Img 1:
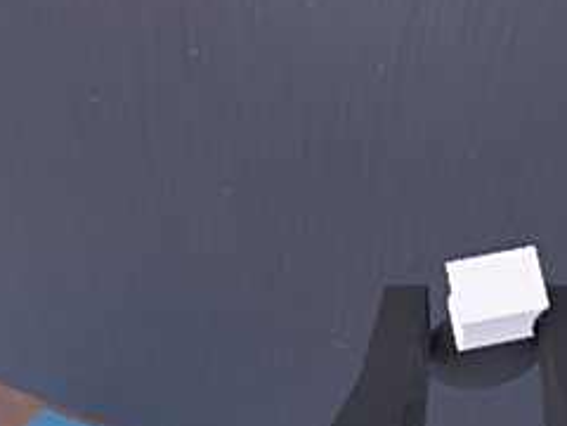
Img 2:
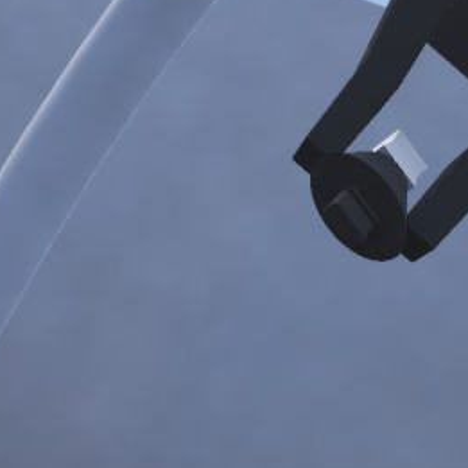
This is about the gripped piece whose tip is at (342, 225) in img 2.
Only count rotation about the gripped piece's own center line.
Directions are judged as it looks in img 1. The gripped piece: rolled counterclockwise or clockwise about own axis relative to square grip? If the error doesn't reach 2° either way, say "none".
Counterclockwise

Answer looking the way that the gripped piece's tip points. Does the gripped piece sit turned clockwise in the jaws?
No

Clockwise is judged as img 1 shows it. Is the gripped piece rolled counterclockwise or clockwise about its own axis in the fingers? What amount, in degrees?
12° counterclockwise

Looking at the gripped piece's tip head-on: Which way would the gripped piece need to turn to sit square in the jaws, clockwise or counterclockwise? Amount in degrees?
12° counterclockwise

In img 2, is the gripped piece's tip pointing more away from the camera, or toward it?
Toward
